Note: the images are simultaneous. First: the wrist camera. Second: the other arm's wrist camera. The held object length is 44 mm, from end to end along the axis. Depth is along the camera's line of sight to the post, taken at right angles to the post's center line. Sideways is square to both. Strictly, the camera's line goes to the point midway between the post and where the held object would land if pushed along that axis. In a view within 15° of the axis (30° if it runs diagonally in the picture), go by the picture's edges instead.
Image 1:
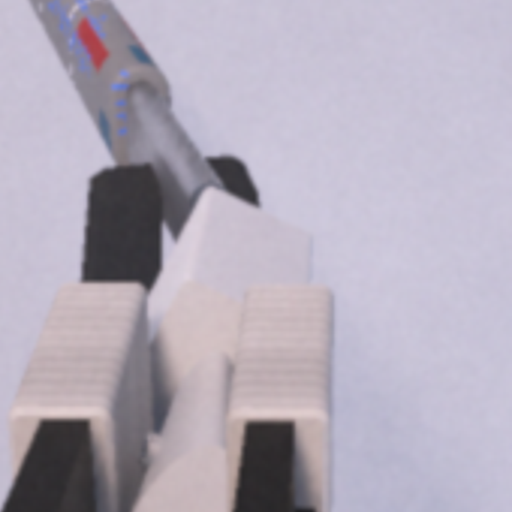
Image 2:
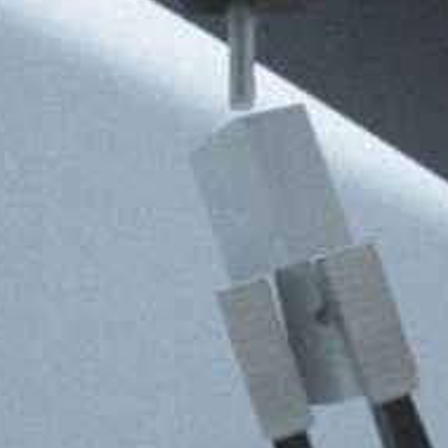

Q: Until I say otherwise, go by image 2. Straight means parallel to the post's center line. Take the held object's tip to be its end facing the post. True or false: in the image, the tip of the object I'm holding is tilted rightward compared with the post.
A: False

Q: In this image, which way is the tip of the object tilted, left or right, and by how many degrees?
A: Left, 18 degrees

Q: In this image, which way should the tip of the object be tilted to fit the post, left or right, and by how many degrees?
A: Right, 18 degrees

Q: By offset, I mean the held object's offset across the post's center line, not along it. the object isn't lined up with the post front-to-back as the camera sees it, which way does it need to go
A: back, away from the camera

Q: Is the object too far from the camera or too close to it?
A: Too close to the camera, by 3.9 mm.

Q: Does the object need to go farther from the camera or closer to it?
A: Farther from the camera, by 3.9 mm.
